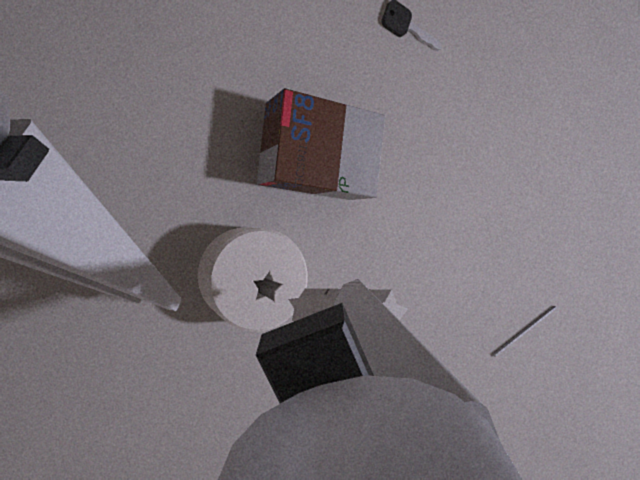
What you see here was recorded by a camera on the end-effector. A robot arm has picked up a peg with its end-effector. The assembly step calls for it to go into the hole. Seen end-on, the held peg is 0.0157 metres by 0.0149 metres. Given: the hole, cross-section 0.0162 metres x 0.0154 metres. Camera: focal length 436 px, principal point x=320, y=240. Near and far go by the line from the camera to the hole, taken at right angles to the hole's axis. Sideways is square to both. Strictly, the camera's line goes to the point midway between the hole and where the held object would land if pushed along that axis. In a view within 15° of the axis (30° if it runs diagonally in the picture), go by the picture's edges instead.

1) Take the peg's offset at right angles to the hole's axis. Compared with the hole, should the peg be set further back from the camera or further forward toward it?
Further forward

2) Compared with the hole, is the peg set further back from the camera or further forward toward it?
Further back

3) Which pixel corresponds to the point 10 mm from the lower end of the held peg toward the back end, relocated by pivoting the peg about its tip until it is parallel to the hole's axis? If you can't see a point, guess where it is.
x=311, y=310

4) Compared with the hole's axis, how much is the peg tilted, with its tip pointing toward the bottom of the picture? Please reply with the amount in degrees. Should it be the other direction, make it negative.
9

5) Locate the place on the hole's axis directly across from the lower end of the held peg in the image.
x=293, y=299

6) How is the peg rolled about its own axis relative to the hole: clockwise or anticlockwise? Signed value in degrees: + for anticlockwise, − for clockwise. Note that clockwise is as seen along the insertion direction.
-1

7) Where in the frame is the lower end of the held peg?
x=302, y=306

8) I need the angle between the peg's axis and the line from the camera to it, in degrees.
29

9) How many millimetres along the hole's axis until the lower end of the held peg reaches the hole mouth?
37 mm

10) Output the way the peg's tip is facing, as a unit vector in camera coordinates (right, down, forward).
[-0.51, 0.09, 0.85]

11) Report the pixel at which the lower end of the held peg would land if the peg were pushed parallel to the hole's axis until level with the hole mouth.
x=275, y=294

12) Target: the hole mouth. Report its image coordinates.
x=267, y=287

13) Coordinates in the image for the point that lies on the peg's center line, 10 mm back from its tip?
x=314, y=307
